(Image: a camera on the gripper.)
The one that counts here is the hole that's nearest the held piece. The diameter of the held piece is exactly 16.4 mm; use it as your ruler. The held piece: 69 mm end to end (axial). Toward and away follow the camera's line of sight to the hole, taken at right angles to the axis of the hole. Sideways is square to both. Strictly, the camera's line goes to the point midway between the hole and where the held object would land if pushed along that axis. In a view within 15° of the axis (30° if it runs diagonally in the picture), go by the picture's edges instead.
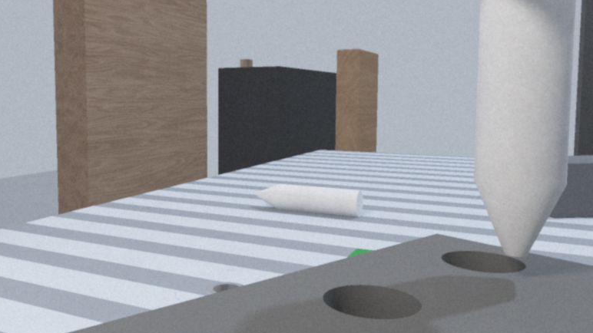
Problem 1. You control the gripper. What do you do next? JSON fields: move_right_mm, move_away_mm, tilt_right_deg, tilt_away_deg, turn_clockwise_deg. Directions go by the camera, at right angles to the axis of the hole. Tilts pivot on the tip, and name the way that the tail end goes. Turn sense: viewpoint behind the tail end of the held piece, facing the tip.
{"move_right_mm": -6.3, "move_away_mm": 10.7, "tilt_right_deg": 0, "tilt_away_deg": 0, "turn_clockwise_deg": 0}
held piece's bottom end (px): (515, 254)
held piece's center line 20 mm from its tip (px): (519, 155)
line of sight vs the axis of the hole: 75°
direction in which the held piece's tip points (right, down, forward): [0.00, 1.00, 0.08]
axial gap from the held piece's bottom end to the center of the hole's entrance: 5.1 mm
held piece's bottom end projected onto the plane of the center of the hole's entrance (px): (514, 278)
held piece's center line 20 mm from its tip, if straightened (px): (519, 155)
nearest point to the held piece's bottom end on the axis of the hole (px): (483, 238)
